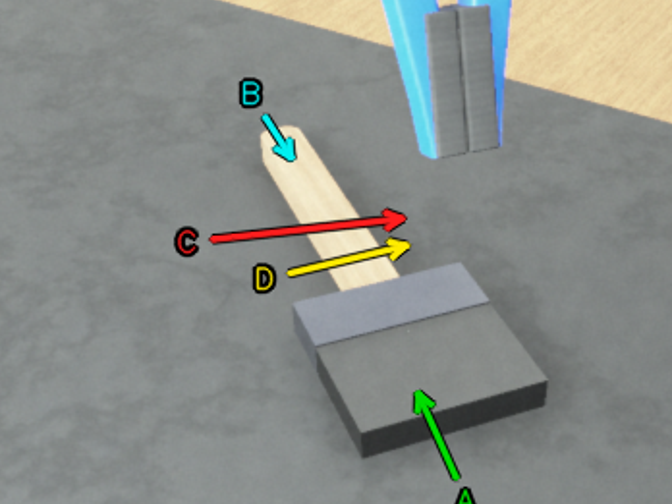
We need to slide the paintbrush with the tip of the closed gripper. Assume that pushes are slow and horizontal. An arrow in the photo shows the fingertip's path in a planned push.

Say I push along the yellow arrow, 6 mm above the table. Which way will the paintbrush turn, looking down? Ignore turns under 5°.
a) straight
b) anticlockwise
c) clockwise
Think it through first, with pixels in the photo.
The push goes from (290, 273) to (406, 245).
In the photo, it goes mostly right.
The center of mass is at (378, 297).
The push's line passes above the center of mass.
Pushing right, above the center of mass, turns it clockwise.
Answer: c
